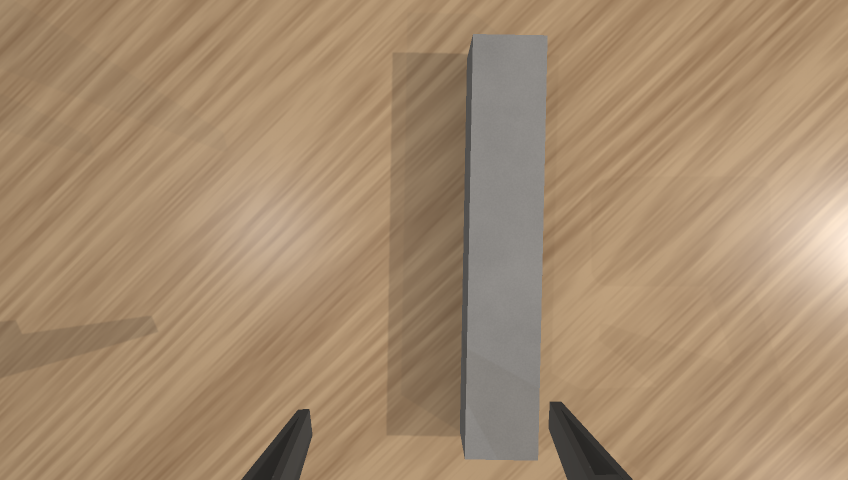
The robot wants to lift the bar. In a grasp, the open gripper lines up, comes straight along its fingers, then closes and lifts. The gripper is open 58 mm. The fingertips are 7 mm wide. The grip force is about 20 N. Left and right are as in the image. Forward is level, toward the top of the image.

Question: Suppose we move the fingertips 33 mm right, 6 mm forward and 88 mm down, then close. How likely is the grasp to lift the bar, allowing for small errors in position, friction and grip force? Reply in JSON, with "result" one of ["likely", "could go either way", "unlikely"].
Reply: {"result": "could go either way"}
